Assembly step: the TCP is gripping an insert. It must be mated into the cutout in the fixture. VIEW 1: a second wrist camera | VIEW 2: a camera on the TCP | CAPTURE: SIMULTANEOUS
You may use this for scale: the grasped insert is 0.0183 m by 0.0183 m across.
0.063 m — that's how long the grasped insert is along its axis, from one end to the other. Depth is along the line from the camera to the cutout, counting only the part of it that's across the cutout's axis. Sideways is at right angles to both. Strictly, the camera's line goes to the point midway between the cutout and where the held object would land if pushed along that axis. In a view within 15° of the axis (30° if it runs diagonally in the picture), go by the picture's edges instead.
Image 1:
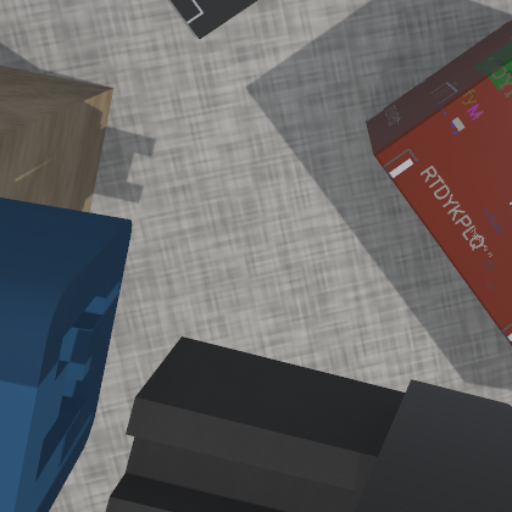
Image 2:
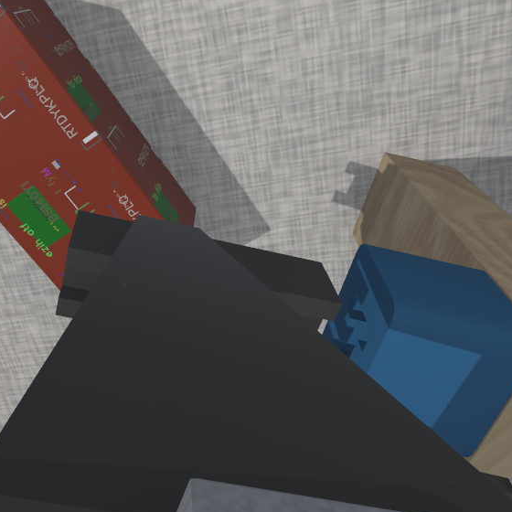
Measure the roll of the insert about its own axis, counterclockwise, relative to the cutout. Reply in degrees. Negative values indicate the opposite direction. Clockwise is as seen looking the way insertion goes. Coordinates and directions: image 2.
-1.2
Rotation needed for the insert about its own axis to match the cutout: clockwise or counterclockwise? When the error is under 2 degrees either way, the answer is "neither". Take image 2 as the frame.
neither
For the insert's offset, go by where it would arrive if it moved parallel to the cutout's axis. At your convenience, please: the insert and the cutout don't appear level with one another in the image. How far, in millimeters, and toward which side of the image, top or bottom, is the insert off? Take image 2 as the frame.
Toward the top, 5 mm
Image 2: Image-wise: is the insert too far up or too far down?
Too far up
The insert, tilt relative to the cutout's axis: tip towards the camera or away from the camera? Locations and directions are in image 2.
Away
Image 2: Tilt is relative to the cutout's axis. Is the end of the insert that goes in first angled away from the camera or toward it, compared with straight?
away
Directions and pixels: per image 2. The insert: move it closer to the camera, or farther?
Farther
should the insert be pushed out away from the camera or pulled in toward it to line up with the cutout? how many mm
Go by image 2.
pushed out away from the camera, 4 mm
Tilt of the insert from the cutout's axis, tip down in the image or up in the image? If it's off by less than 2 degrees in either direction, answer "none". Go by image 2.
none
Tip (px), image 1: (144, 426)
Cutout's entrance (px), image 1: (75, 371)
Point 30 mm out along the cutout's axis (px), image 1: (296, 402)
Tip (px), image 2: (317, 312)
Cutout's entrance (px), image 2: (348, 340)
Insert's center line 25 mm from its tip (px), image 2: (220, 292)
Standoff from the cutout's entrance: 10 mm
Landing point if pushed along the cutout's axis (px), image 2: (357, 321)
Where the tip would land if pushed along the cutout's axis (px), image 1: (66, 416)
